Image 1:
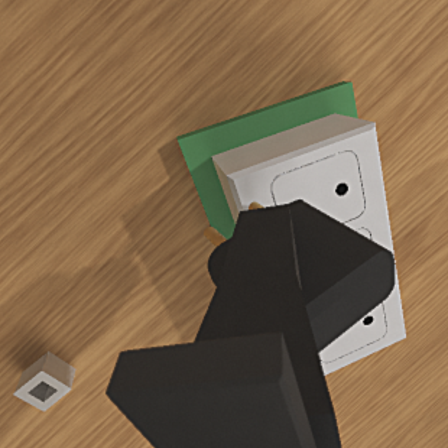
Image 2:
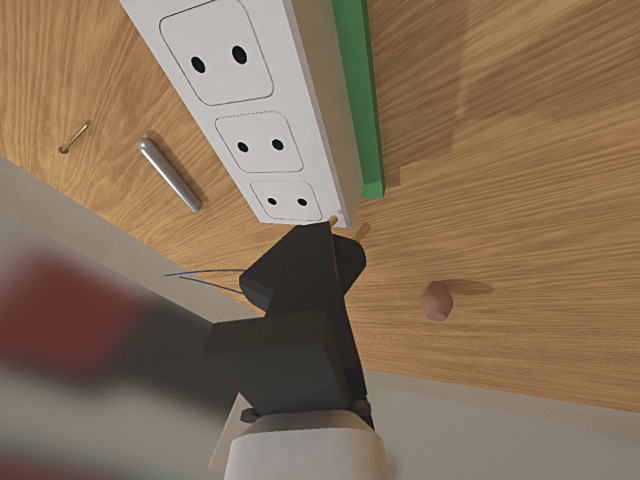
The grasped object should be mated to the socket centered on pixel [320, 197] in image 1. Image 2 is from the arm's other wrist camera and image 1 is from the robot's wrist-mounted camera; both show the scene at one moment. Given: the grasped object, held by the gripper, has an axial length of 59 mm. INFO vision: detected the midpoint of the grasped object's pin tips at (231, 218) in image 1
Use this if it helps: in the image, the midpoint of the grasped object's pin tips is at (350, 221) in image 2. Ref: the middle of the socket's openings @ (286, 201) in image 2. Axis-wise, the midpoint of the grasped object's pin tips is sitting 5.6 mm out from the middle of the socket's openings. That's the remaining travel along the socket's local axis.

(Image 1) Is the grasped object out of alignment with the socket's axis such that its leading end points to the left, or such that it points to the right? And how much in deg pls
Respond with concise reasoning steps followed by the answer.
Leading end at (231, 218)
50 mm back along its center line: (323, 292)
If it were straight, that would be at (271, 287)
The difference has a component of 57.5 px to the right
At about 3.69 px/mm, that's 57.5 / 3.69 = 15.6 mm
Its back end leans asin(15.6 / 50) = 18° that way, so its leading end points to the left
So: Left, 18°

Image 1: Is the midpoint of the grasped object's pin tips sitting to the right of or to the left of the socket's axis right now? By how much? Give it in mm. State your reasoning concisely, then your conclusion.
Leading end at (231, 218), socket at (320, 197)
Gap along the axis ≈ 5.6 mm
Pushed straight in, it lands at (228, 213)
Its miss has a component of 92.5 px to the left
Scale that way ≈ 2.49 px/mm
Offset = 92.5 / 2.49 = 37.1 mm
So: Left, 37.1 mm

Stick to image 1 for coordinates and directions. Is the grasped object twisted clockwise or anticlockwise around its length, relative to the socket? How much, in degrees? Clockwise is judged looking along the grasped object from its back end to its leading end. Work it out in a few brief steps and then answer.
Across its leading end, its midline runs from (203, 234) to (257, 203)
Matched to the socket, that would run from (203, 233) to (257, 204)
So it's rolled about 2° anticlockwise
So: Anticlockwise, 2°

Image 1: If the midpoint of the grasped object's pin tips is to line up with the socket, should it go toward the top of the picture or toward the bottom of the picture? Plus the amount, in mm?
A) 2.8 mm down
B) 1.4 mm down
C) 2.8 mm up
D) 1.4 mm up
C

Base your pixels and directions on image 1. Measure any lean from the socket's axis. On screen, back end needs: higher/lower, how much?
Higher, 7°

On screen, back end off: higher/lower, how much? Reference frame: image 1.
Lower, 7°
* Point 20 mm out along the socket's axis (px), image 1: (343, 214)
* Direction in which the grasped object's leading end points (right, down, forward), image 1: [-0.58, -0.42, 0.70]
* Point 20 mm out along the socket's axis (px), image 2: (272, 229)
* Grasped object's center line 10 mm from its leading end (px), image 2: (340, 233)
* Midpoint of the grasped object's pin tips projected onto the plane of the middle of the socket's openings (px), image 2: (353, 213)

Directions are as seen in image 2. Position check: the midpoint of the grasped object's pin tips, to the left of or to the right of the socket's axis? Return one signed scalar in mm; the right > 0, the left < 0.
35.1
